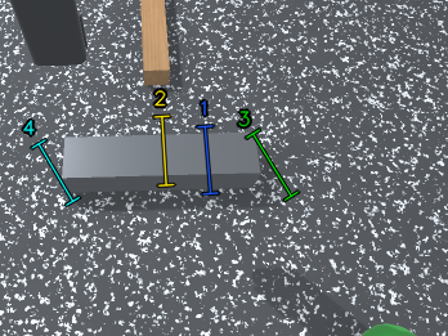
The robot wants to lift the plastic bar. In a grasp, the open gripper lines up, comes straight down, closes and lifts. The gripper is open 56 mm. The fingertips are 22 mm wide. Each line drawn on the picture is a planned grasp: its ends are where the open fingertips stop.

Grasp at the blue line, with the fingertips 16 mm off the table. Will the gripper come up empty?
No
